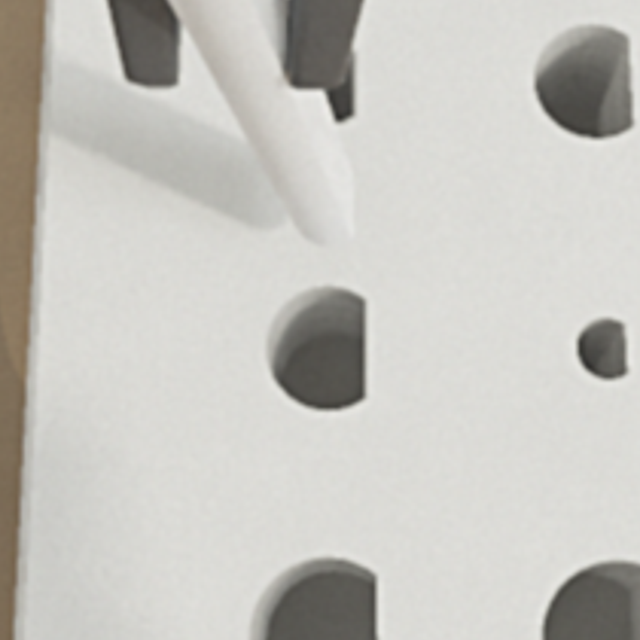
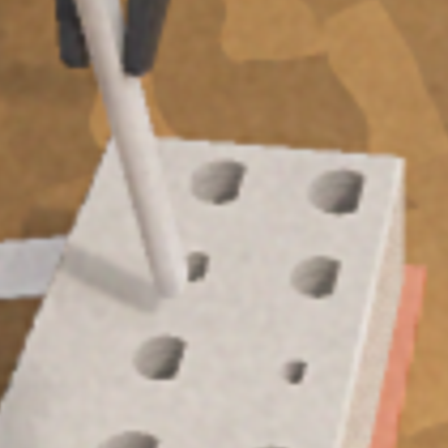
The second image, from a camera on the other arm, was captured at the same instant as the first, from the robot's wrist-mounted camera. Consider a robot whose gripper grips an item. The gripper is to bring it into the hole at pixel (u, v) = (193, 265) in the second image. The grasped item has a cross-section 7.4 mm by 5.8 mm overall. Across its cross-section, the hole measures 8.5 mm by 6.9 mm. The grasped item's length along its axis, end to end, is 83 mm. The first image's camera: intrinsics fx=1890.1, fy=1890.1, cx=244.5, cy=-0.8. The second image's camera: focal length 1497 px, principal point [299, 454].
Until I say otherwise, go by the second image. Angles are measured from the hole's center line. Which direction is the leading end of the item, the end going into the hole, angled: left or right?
right

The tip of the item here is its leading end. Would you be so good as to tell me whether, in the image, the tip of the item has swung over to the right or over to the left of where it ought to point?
It has swung 4.2° over to the right.

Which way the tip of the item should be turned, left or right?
It should be turned to the left.

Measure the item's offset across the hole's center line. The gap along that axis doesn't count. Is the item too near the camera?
Yes

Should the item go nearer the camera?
No

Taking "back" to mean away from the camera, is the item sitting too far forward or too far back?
too far forward

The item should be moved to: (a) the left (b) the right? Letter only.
b

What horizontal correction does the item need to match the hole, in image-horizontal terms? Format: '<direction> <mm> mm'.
right 4.4 mm

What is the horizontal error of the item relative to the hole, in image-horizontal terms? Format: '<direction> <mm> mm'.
left 4.4 mm
